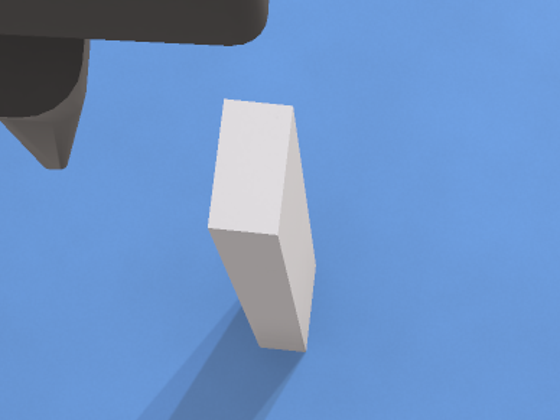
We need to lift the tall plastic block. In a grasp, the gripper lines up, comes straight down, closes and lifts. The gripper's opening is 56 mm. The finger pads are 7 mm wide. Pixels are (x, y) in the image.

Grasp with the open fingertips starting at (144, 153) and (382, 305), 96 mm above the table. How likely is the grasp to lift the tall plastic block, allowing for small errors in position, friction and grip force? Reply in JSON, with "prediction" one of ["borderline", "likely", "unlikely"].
{"prediction": "likely"}
